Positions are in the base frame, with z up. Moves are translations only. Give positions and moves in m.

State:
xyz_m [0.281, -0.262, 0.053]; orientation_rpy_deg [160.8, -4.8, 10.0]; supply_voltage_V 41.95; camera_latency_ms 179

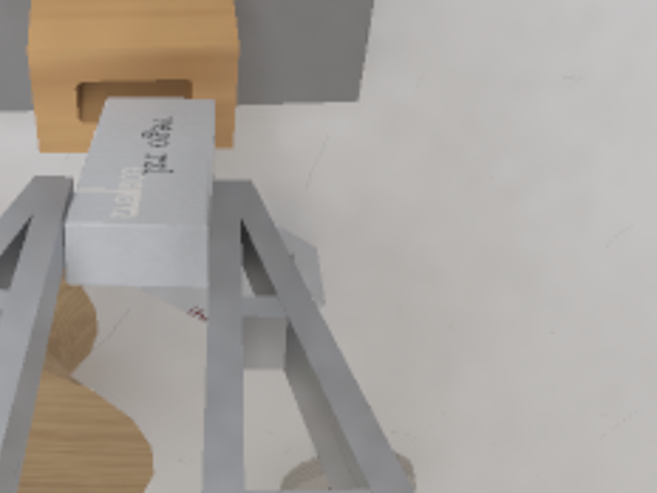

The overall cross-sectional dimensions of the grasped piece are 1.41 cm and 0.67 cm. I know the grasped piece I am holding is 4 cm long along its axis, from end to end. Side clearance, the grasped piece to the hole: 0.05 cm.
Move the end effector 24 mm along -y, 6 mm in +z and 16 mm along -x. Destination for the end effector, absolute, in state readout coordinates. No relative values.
[0.265, -0.286, 0.059]
